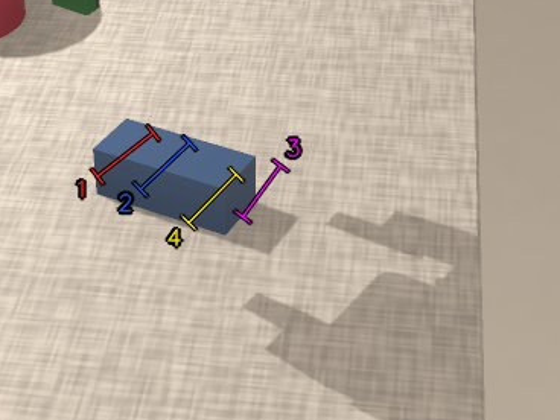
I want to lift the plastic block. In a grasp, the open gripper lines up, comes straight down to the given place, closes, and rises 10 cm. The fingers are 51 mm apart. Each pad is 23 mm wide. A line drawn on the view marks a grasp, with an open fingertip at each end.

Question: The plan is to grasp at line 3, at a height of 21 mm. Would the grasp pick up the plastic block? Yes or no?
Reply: No
